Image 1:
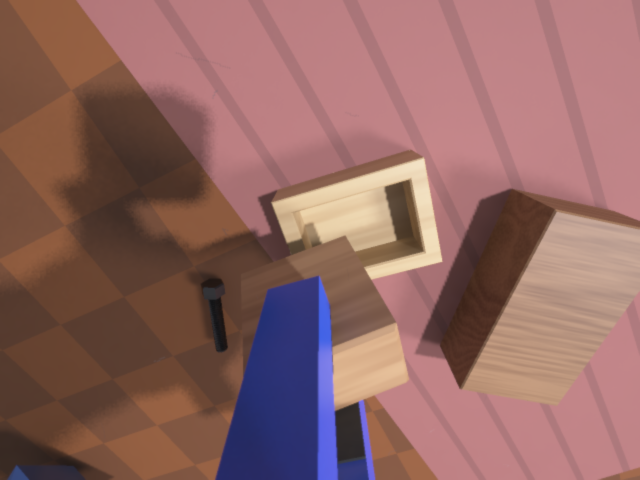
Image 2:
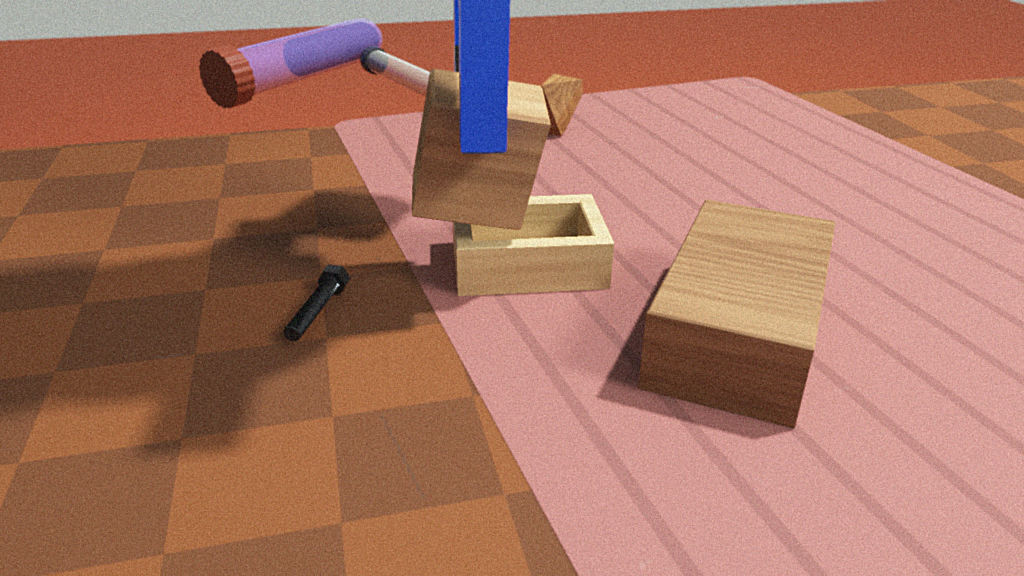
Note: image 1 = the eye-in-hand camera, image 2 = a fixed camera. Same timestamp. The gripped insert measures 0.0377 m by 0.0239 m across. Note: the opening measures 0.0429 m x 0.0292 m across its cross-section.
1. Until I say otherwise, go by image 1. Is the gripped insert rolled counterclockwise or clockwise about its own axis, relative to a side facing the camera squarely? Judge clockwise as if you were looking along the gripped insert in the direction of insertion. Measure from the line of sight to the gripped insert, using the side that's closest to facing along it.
counterclockwise
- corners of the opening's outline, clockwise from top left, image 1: (292, 213), (409, 179), (424, 252), (316, 280)
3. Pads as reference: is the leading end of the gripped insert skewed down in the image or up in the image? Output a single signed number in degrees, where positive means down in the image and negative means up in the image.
-11
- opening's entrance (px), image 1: (359, 233)
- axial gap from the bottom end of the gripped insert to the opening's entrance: 10 mm
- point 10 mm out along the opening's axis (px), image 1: (362, 244)
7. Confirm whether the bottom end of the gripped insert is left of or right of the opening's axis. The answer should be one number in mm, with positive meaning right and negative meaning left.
-21
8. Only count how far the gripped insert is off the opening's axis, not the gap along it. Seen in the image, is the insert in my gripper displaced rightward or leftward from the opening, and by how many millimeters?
Leftward, 21 mm
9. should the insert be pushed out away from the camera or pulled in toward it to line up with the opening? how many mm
pulled in toward the camera, 12 mm
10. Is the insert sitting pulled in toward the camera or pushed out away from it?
Pushed out away from the camera, 12 mm.
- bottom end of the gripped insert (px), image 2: (464, 205)
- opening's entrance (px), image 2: (528, 219)
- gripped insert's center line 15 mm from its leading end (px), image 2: (472, 169)
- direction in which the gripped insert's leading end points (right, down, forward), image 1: [-0.22, -0.50, 0.84]
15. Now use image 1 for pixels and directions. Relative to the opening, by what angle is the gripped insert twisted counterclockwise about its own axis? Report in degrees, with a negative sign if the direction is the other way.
0
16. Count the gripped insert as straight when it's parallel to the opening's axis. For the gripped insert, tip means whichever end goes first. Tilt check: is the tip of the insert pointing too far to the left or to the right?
left
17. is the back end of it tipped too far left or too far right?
right
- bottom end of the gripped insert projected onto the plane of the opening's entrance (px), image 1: (305, 265)
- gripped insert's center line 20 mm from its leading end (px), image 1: (314, 316)
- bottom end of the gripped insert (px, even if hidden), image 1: (303, 278)
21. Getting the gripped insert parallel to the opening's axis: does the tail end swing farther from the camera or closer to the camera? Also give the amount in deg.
8 degrees closer
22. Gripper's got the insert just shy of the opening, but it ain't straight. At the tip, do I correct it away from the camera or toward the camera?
Away
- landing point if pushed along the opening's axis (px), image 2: (465, 230)
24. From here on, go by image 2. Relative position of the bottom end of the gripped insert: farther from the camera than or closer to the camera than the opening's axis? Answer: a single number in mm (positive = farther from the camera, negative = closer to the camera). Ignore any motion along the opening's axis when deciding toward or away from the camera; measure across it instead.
-9
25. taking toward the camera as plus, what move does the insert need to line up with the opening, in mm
-9 mm
